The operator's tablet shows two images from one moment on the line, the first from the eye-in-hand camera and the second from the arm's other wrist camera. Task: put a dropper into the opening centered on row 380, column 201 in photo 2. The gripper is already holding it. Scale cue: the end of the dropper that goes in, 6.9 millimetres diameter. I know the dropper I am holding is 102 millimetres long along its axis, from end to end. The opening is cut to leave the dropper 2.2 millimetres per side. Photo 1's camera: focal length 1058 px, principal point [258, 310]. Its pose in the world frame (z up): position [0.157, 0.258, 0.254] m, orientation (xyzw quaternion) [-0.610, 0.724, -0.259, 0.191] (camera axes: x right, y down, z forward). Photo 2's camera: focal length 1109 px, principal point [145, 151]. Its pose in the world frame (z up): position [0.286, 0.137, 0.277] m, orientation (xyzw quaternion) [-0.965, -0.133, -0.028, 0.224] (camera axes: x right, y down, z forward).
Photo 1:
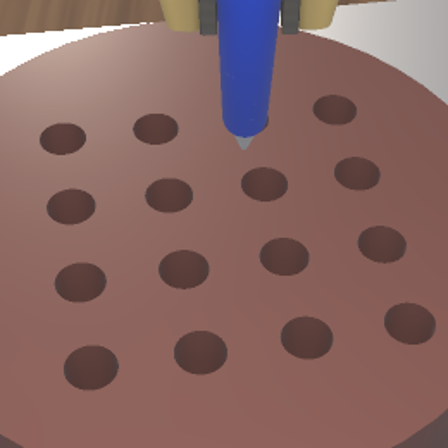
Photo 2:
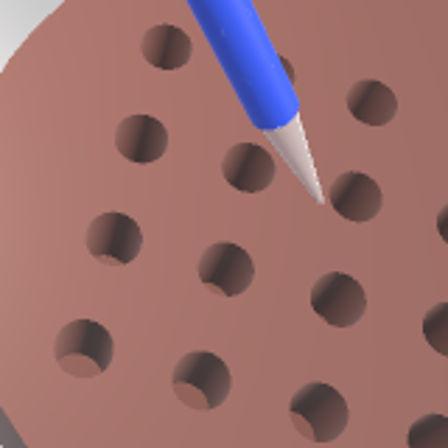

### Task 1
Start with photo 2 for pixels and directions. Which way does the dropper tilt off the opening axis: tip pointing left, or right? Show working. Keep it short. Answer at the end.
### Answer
Tip at [320, 200]
50 mm back along its center line: [223, 9]
If it were straight, that would be at [411, 62]
The difference has a component of 168.5 px left
At about 6.81 px/mm, that's 168.5 / 6.81 = 24.7 mm
Its back end leans asin(24.7 / 50) = 30° that way, so its tip points right
=> Right
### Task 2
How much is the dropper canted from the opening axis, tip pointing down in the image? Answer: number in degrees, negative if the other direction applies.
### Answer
14
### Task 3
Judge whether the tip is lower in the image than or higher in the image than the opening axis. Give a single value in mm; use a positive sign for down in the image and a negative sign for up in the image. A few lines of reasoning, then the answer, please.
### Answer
Tip at [320, 200], opening at [201, 380]
Gap along the axis ≈ 24.3 mm
Pushed straight in, it lands at [288, 247]
Its miss has a component of 135.8 px up in the image
Scale that way ≈ 5.0 px/mm
Offset = 135.8 / 5.0 = 27.2 mm
=> -27.2
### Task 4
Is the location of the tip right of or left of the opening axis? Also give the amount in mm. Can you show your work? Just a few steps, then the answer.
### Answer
Tip at [320, 200], opening at [201, 380]
Gap along the axis ≈ 24.3 mm
Pushed straight in, it lands at [288, 247]
Its miss has a component of 92.7 px right
Scale that way ≈ 5.09 px/mm
Offset = 92.7 / 5.09 = 18.2 mm
=> Right, 18.2 mm
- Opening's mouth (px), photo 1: [382, 244]
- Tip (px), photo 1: [243, 146]
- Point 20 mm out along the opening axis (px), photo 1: [394, 182]
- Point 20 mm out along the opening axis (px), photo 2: [220, 352]
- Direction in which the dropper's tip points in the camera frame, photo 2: [0.40, 0.60, 0.70]
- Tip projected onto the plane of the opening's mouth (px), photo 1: [240, 223]
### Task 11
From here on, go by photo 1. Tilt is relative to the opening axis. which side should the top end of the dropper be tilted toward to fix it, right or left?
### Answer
left
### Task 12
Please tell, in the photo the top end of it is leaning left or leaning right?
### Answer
right
